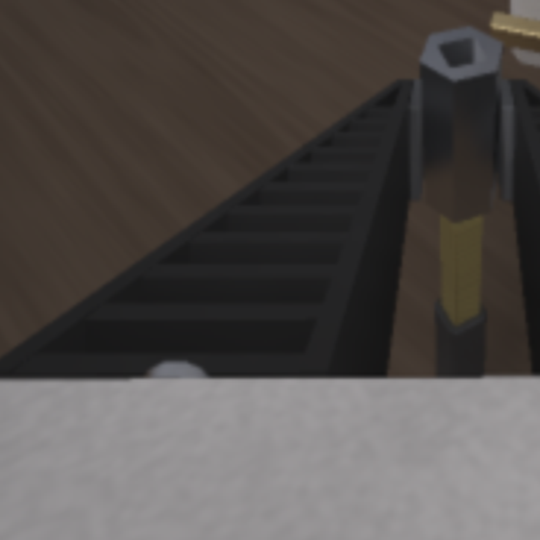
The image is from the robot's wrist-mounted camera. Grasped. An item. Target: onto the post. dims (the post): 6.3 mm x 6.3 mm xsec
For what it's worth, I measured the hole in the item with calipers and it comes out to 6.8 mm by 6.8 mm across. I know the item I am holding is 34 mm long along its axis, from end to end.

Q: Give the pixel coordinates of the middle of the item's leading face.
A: (461, 193)

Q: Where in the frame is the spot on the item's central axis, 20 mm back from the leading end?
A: (461, 116)

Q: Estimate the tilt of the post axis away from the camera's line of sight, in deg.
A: 40

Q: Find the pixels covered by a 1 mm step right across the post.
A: 5.1

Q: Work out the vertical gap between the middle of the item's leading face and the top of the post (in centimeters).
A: 0.46

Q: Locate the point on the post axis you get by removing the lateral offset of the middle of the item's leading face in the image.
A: (461, 193)

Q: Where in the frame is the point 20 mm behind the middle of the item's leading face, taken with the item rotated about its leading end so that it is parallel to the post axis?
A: (461, 116)

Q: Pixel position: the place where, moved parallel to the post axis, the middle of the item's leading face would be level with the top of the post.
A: (461, 209)

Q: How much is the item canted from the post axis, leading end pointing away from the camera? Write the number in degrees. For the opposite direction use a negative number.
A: 0

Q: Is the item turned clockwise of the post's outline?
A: Yes.

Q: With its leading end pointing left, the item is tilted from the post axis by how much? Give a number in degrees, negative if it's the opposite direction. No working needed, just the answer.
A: 0

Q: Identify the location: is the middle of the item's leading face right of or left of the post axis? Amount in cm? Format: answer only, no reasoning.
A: 0.00 cm

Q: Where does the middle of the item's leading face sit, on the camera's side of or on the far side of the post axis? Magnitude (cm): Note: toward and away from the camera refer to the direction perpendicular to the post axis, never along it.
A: 0.01 cm to the far side
